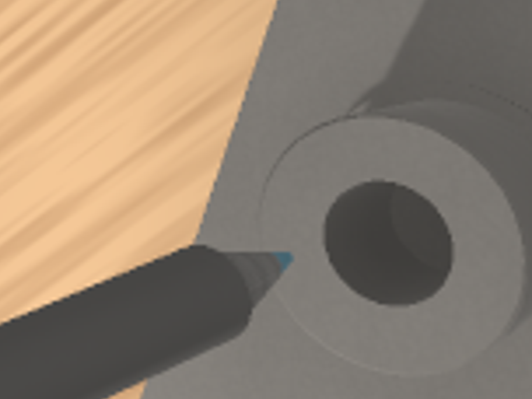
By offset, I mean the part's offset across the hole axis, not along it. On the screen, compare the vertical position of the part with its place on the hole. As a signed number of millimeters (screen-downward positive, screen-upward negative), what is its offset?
-2.9 mm
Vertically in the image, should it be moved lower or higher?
Lower
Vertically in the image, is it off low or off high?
High
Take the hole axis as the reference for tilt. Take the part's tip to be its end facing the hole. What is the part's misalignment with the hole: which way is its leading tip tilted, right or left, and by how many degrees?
Right, 19 degrees
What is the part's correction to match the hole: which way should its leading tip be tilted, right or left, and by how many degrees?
Left, 19 degrees
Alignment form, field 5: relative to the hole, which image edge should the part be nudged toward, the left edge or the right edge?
Left edge
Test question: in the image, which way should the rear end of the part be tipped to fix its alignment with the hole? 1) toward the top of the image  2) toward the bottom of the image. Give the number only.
1
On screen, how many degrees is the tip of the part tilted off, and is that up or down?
10°, up
